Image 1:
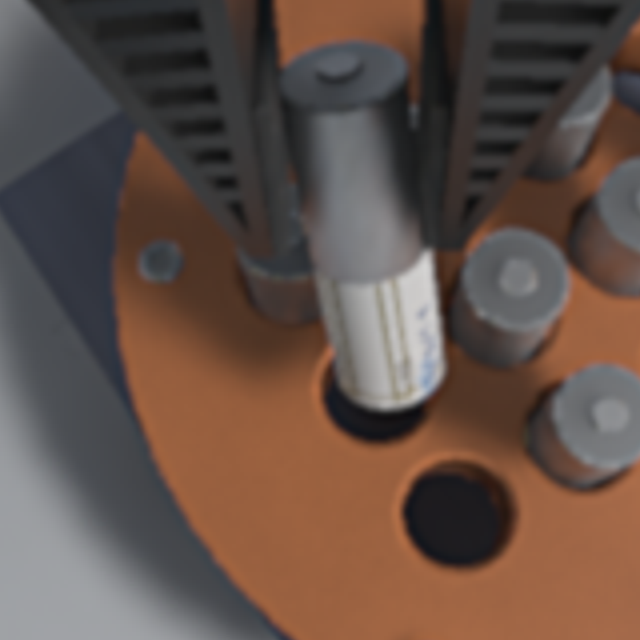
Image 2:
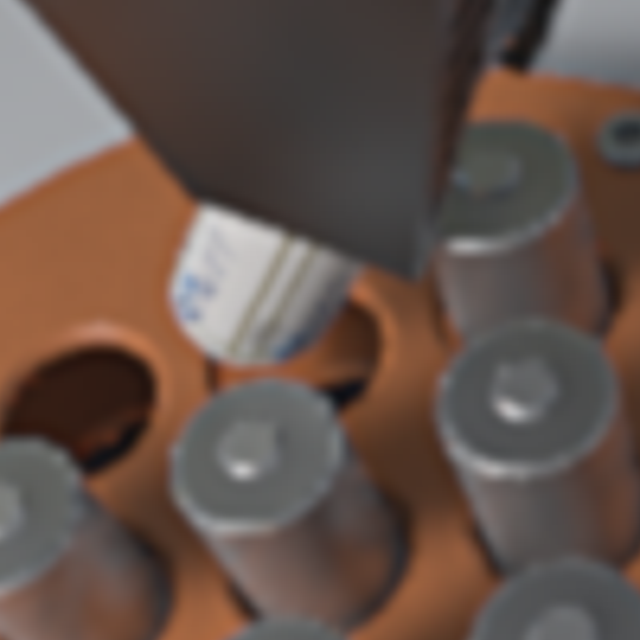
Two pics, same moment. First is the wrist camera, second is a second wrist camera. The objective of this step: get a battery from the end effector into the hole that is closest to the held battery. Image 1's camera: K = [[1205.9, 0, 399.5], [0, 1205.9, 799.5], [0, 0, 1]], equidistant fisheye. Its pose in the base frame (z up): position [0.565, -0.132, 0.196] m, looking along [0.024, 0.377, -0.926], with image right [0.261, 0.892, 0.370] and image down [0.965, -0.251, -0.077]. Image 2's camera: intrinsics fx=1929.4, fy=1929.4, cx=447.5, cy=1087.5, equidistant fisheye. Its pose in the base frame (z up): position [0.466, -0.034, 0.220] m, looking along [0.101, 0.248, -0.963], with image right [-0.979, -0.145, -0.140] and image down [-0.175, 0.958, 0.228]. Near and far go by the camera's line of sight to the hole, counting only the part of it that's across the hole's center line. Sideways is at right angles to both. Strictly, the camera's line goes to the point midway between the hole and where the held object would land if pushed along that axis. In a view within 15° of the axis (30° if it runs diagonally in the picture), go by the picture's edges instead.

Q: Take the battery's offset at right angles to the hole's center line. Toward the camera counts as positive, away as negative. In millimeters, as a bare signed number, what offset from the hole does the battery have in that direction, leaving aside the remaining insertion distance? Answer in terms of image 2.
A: 1
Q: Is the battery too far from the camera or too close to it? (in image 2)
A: Too close to the camera, by 1 mm.
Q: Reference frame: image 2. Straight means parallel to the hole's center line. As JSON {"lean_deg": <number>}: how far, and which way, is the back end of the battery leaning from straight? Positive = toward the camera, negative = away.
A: {"lean_deg": 20}
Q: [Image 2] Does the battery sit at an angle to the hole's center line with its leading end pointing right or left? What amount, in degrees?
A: left, 24 degrees
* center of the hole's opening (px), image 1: (375, 388)
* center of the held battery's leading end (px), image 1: (390, 369)
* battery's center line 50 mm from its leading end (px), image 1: (340, 73)
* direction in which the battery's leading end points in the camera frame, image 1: [0.10, 0.36, 0.93]
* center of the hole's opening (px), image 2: (297, 350)
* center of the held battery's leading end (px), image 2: (252, 296)
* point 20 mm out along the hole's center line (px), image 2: (233, 231)
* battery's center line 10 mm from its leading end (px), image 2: (279, 243)
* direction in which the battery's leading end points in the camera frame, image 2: [-0.32, 0.07, 0.95]
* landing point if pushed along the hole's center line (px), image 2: (291, 367)
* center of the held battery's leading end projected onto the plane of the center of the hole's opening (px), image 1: (388, 386)
